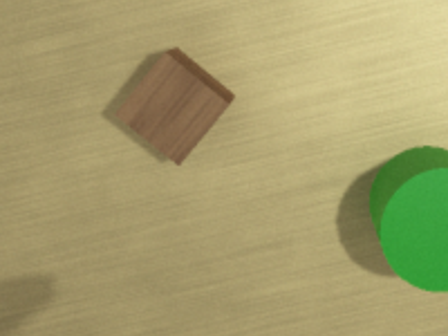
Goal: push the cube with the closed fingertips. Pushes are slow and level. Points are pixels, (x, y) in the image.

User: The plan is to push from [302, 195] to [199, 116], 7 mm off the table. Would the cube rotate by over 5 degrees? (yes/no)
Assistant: no
